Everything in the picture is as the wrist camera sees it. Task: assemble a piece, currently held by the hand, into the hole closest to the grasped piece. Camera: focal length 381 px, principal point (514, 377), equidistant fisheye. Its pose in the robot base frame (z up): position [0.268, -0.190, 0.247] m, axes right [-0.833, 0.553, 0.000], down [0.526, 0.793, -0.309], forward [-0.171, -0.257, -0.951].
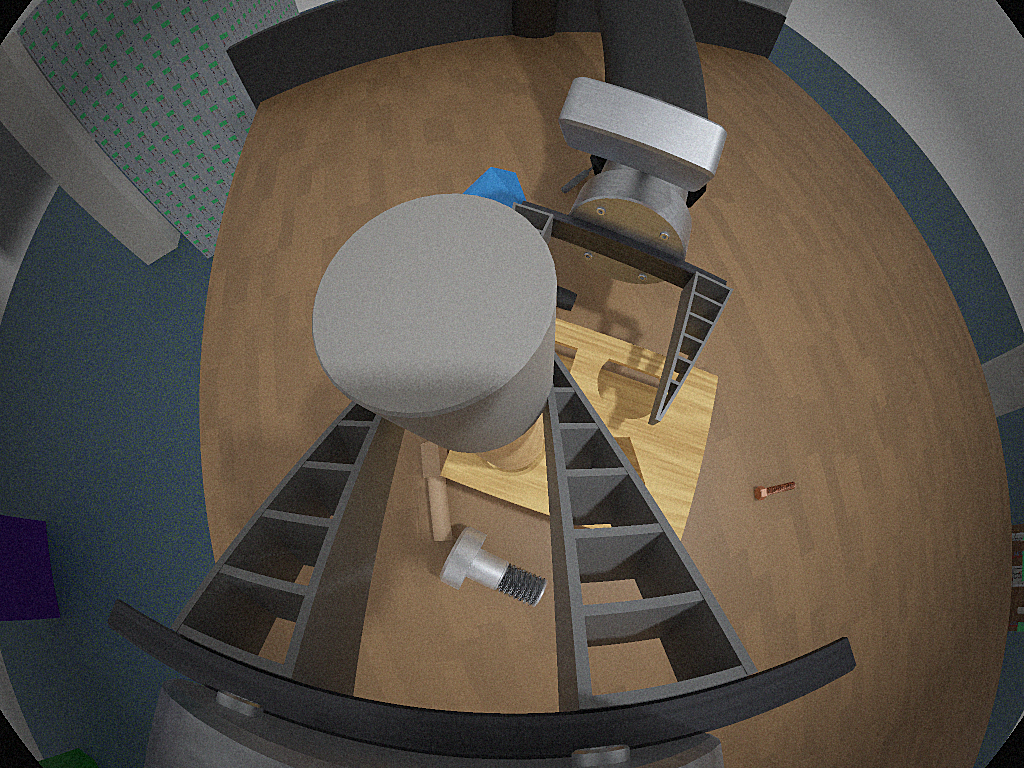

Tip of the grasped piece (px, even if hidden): (511, 437)
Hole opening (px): (511, 439)
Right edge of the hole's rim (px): (544, 439)
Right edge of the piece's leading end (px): (539, 437)
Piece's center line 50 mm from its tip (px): (498, 415)
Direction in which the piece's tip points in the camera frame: [0.08, 0.30, 0.95]

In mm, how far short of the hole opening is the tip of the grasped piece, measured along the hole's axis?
Unclear when looking along the axis: about 13 to 33 mm. A side view would settle it.
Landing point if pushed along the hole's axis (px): (511, 442)

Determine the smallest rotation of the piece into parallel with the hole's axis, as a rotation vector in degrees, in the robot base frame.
[-2, -4, 0]

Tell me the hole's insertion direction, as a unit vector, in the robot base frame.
[0.00, 0.00, -1.00]

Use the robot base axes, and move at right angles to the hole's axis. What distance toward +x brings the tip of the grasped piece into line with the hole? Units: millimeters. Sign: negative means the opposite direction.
-1

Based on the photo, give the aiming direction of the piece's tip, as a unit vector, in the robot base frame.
[-0.07, 0.04, -1.00]
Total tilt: 5 deg
